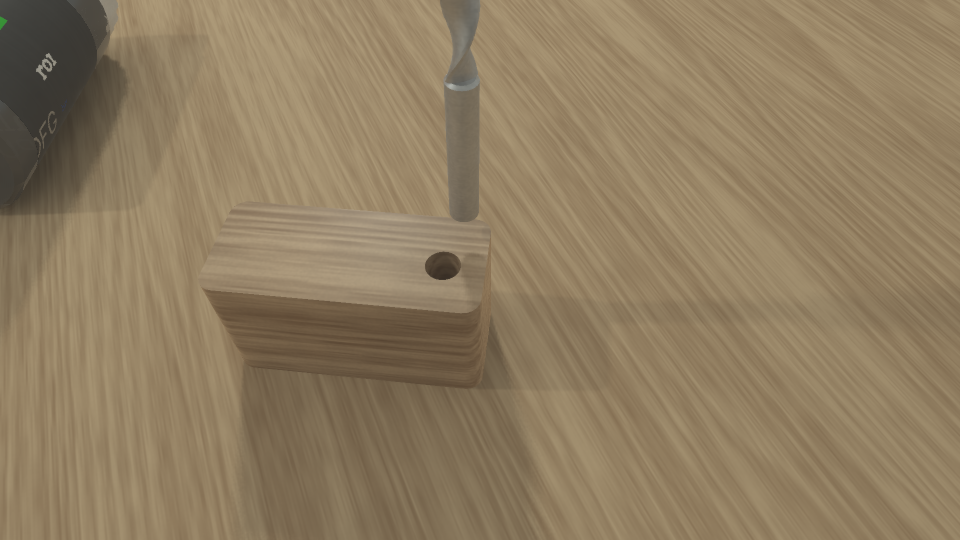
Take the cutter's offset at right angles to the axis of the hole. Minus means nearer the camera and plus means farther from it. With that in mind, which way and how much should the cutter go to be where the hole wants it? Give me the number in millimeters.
-9.6 mm

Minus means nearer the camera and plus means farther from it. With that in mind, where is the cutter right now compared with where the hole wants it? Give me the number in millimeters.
+9.6 mm

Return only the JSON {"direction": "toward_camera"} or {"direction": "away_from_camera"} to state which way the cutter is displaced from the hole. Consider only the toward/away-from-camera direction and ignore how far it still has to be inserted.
{"direction": "away_from_camera"}

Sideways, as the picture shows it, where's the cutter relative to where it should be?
Too far right

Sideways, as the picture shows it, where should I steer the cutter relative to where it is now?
Further left

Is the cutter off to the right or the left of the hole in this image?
The right
